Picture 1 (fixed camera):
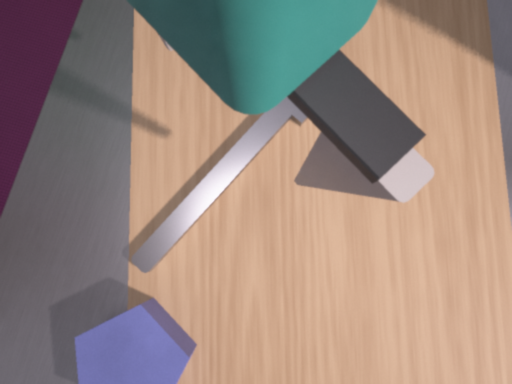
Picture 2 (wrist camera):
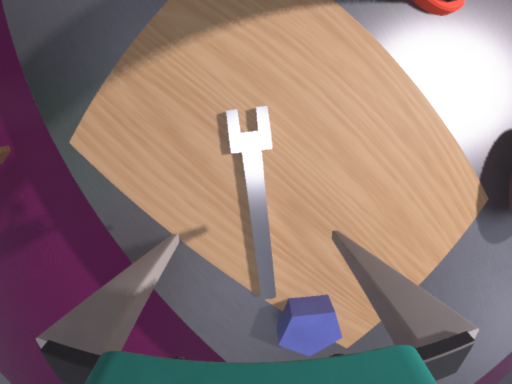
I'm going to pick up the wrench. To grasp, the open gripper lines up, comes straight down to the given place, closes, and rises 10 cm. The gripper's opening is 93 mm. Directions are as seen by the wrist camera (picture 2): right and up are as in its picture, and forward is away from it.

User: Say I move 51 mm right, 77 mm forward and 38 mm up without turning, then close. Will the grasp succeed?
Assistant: No
